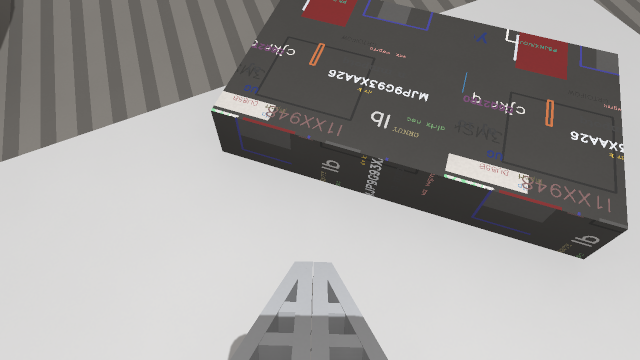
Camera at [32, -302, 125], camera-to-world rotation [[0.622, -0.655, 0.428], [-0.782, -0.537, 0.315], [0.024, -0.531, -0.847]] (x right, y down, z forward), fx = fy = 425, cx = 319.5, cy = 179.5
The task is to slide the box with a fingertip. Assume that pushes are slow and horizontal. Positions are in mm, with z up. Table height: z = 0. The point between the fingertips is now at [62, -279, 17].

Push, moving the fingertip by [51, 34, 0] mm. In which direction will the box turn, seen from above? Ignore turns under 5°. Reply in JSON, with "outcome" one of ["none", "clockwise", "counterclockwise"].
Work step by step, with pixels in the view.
The push goes from [312, 275] to [330, 102].
In the view, it goes mostly up.
The center of mass is at [420, 102]. Projected to the push's height, it's at [424, 90].
The push's line passes left of the center of mass.
Pushing up, left of the center of mass, turns it clockwise.
Answer: {"outcome": "clockwise"}
